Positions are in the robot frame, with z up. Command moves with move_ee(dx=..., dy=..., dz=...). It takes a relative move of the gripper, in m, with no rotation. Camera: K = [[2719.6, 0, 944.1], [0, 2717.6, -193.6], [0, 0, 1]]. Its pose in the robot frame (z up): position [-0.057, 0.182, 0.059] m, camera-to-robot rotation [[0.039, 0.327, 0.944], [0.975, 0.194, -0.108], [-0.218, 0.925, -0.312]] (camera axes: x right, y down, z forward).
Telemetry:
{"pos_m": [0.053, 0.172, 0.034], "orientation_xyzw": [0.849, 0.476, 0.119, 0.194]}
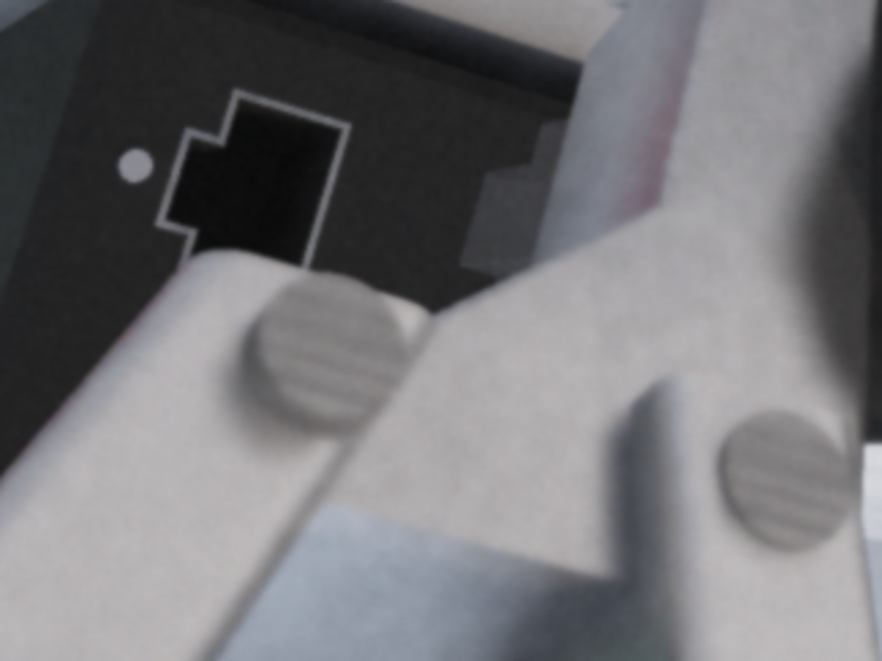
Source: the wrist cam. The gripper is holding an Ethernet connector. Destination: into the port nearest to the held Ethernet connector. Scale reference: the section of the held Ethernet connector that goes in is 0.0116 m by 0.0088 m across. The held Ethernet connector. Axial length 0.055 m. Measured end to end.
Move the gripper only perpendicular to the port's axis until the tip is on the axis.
move_ee(dx=-0.004, dy=-0.006, dz=-0.003)
